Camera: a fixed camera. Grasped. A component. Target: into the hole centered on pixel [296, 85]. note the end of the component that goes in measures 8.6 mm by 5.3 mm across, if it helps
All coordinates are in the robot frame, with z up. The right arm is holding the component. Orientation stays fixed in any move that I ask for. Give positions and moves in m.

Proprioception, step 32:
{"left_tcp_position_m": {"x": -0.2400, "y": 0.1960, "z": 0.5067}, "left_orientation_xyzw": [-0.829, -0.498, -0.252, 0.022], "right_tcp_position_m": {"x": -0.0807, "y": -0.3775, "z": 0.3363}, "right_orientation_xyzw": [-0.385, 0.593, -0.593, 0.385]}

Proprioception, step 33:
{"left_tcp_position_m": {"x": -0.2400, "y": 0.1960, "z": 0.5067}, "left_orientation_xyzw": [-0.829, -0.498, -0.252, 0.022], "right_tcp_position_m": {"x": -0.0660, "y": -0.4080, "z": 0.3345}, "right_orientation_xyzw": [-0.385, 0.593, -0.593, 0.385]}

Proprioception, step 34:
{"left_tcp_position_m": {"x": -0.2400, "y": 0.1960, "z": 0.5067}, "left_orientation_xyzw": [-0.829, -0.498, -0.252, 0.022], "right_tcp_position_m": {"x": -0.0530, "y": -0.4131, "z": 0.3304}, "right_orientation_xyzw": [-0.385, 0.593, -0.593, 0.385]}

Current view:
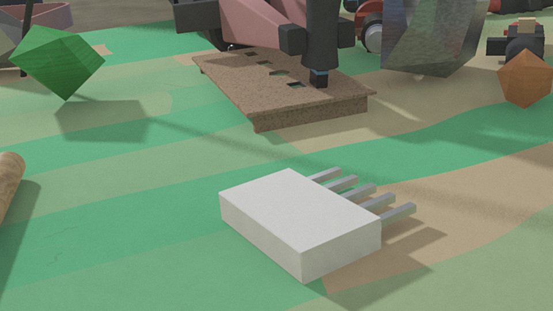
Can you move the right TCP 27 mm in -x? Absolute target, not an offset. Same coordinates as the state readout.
{"x": -0.0800, "y": -0.4131, "z": 0.3304}
